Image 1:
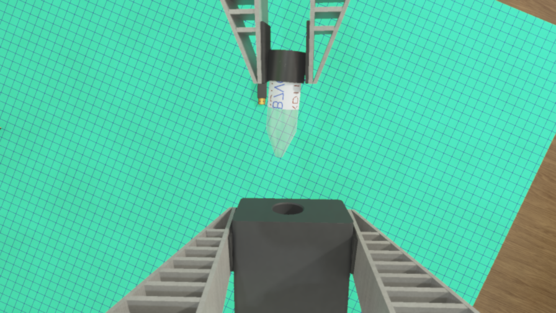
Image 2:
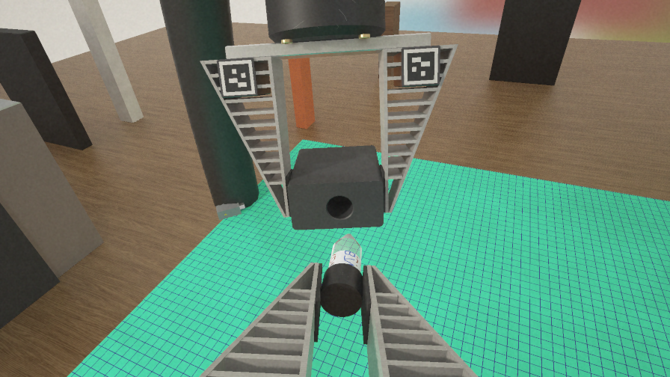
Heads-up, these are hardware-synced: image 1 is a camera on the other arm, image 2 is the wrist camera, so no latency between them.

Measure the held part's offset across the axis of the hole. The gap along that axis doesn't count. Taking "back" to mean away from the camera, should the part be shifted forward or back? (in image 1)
forward
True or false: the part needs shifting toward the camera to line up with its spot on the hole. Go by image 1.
True
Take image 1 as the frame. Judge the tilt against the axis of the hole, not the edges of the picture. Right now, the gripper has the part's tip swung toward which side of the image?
Left
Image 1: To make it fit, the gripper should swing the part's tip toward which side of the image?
Right
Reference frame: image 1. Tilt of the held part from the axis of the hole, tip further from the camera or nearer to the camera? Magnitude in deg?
further, 3°
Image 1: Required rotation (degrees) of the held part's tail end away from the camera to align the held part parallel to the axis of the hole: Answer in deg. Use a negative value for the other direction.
3
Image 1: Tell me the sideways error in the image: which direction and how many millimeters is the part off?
Left, 4.3 mm
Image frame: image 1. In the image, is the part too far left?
Yes
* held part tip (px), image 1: [278, 156]
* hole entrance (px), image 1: [287, 208]
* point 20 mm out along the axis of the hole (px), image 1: [288, 163]
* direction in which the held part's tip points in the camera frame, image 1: [-0.08, 0.96, 0.26]
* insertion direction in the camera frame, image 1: [-0.01, 0.98, 0.21]
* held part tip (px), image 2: [348, 236]
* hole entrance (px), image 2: [339, 208]
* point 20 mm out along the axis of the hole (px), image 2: [339, 229]
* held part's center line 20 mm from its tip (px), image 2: [345, 262]
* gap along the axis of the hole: 22.6 mm
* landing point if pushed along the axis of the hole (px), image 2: [348, 211]
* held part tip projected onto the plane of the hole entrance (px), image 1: [278, 206]
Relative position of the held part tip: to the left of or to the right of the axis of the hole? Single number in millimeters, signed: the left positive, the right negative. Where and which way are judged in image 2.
-4.4
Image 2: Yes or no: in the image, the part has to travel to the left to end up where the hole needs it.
Yes
